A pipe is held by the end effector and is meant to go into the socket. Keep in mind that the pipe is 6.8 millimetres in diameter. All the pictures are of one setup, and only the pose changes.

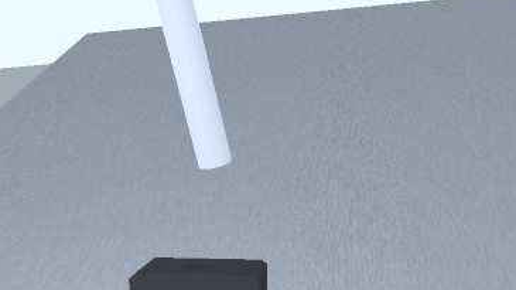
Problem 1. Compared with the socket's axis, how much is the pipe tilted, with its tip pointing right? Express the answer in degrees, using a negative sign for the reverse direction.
+13
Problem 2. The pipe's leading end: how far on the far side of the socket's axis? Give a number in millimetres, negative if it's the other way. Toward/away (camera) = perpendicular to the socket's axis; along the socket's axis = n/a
+3.5
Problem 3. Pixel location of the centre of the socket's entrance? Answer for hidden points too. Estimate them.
(200, 265)
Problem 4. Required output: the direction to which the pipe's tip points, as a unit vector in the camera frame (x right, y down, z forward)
[0.23, 0.87, 0.44]
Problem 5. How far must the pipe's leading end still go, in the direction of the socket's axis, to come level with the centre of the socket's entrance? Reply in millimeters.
20.4 mm

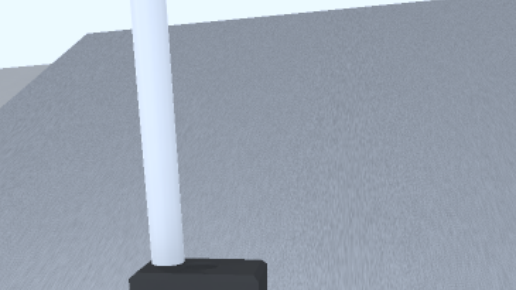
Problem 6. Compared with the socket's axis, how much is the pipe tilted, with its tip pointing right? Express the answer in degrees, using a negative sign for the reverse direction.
+3
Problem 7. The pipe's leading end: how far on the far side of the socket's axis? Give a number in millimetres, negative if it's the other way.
+2.5
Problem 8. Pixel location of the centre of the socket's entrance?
(200, 265)
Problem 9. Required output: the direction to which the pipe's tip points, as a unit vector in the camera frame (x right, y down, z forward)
[0.05, 0.95, 0.32]
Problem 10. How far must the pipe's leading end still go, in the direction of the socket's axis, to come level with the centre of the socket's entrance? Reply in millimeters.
0.4 mm

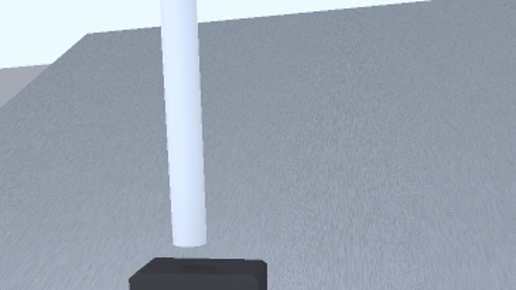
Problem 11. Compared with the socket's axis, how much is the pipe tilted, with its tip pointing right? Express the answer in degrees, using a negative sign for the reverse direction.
+1
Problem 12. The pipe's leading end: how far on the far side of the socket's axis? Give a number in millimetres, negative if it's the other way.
-1.1
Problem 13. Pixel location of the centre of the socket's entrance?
(200, 265)
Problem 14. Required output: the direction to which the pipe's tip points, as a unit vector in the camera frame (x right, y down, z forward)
[0.03, 0.95, 0.33]
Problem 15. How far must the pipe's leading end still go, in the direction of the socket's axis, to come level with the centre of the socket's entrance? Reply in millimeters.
4.9 mm
